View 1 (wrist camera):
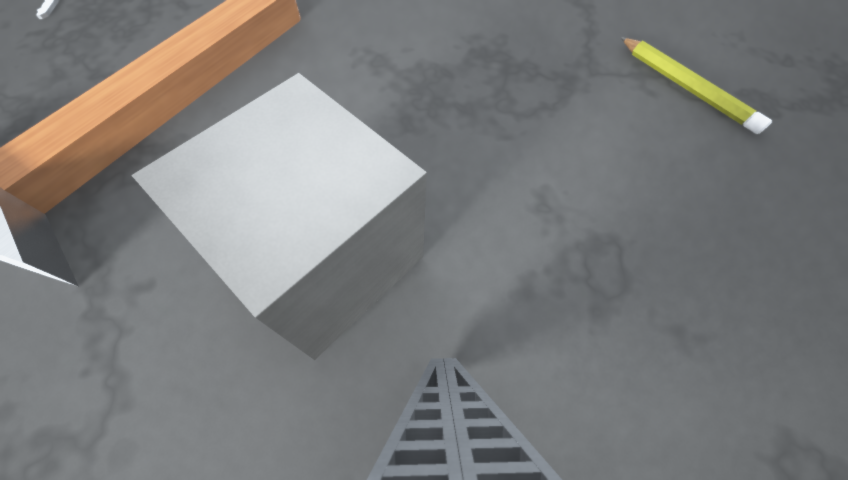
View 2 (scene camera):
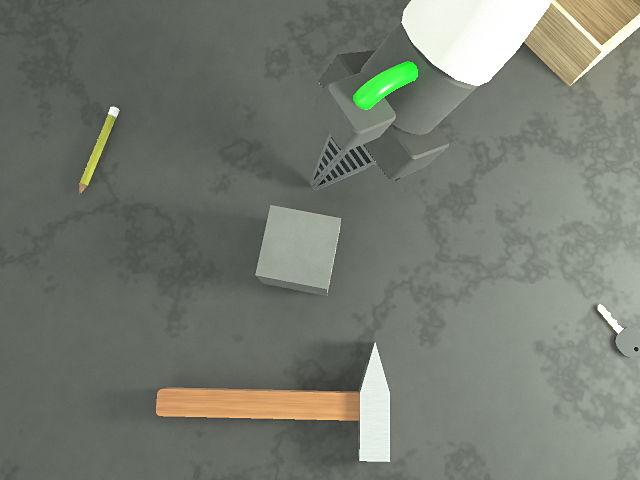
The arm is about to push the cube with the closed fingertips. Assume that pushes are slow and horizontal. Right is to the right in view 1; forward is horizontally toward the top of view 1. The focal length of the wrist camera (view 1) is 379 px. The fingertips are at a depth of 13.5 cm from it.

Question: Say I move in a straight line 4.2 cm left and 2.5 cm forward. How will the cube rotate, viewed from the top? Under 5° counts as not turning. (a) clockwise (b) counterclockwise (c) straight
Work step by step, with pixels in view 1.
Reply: The push goes from (443, 370) to (332, 301).
In view 1, it goes mostly left.
The center of mass is at (307, 224). Projected to the push's height, it's at (321, 251).
The push's line passes below the center of mass.
Pushing left, below the center of mass, turns it clockwise.
Answer: a
